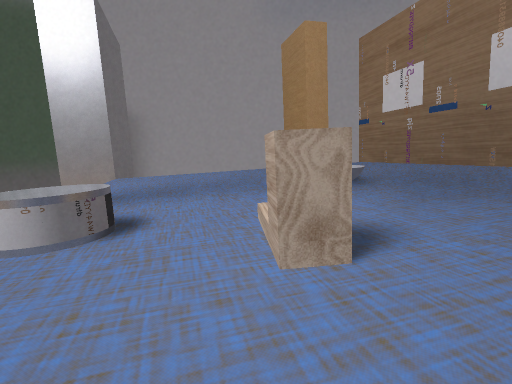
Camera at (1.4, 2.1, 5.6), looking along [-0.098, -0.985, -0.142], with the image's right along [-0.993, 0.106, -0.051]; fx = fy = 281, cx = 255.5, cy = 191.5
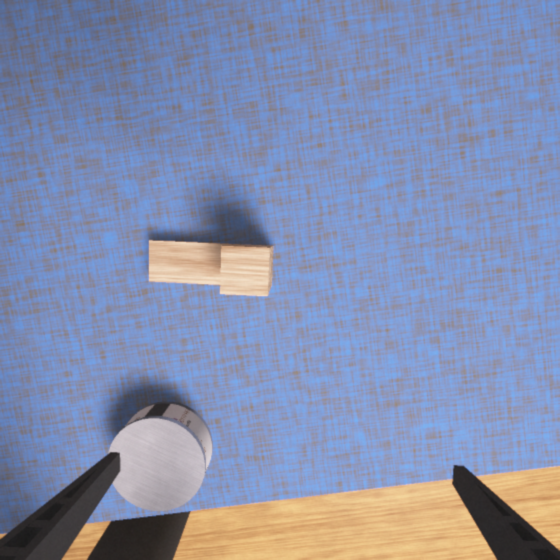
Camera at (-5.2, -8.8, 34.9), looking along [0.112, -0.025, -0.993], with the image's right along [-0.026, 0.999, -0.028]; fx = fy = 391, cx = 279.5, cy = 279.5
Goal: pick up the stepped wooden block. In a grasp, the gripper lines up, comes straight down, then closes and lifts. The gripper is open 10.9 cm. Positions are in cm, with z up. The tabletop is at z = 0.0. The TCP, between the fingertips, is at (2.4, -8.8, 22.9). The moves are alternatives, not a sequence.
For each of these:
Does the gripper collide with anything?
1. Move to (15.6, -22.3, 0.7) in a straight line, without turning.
Yes.
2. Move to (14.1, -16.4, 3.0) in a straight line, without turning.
Yes.
